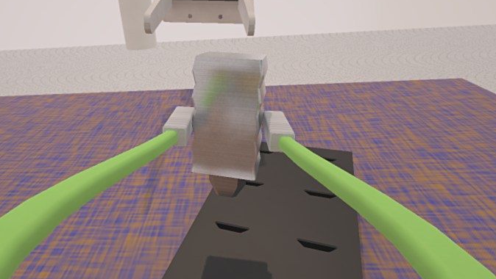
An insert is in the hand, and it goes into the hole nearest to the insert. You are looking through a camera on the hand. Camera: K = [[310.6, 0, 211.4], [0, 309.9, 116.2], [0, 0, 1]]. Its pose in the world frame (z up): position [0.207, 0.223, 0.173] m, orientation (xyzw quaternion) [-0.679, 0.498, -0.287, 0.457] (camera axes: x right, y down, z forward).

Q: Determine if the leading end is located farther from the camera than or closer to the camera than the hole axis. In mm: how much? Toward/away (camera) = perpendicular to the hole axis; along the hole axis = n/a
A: 7.5 mm closer
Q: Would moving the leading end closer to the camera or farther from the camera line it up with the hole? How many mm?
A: 7.5 mm farther
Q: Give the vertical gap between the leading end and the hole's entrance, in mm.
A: 27.3
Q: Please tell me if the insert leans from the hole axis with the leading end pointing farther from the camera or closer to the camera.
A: closer
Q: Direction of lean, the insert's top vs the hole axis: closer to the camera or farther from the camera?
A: farther
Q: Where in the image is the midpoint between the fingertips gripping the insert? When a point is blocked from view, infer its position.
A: [228, 117]
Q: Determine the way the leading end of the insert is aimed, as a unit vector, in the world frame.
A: [-0.16, 0.05, -0.99]
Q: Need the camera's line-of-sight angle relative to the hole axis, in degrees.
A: 46
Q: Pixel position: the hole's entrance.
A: [231, 227]
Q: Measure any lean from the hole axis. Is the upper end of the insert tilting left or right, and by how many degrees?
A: Right, 5 degrees
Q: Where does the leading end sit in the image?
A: [225, 195]
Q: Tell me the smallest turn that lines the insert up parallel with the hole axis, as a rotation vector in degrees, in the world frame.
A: [-3, -9, 0]
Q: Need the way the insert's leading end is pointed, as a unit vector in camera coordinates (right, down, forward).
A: [-0.03, 0.96, 0.29]
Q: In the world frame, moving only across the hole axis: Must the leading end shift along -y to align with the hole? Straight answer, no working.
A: no
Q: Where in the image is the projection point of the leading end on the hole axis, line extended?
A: [228, 185]
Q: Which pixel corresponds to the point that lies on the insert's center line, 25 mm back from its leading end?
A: [228, 146]
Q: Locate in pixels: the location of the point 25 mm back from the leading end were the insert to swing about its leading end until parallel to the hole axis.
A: [223, 149]
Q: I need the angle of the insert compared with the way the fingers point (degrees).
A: 90
